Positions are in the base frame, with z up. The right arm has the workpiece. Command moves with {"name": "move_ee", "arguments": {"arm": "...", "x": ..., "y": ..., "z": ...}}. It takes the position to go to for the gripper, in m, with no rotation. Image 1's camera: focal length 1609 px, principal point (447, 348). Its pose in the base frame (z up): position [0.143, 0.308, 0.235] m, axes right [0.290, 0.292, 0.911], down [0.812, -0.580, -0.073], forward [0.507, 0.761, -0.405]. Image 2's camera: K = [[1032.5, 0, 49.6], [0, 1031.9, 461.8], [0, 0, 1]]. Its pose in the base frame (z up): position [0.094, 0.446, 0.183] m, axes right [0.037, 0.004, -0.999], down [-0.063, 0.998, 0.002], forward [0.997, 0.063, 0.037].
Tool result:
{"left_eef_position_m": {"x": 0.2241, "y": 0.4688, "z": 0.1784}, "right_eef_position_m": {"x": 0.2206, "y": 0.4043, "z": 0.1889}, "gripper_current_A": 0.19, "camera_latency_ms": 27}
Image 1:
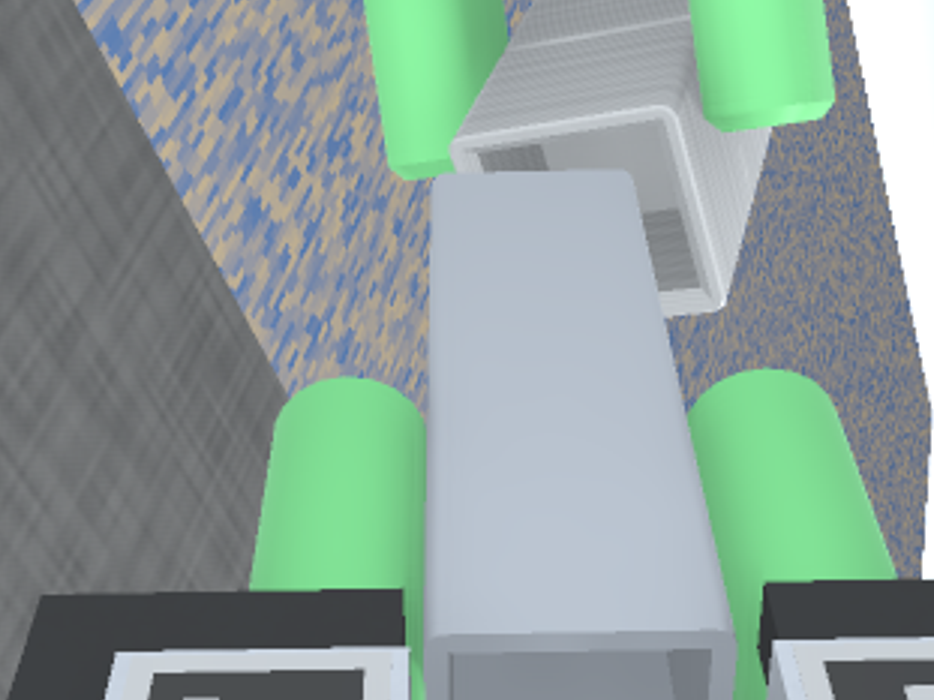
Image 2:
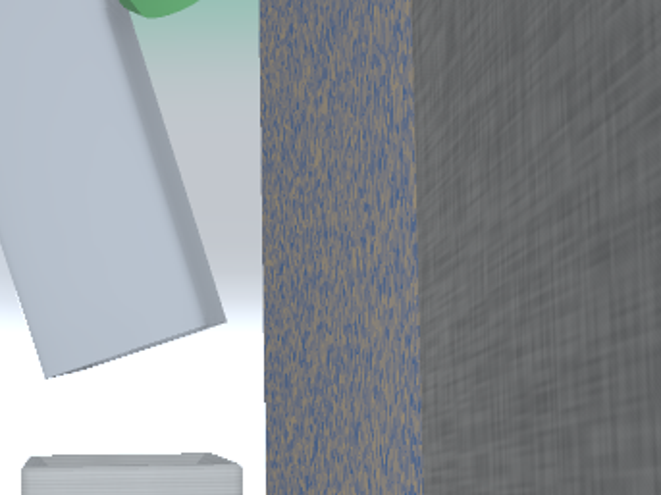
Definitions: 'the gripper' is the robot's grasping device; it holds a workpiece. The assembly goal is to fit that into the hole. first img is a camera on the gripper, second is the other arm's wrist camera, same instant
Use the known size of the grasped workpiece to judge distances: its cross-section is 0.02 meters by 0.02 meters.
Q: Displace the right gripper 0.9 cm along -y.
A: {"name": "move_ee", "arguments": {"arm": "right", "x": 0.2206, "y": 0.3953, "z": 0.1889}}
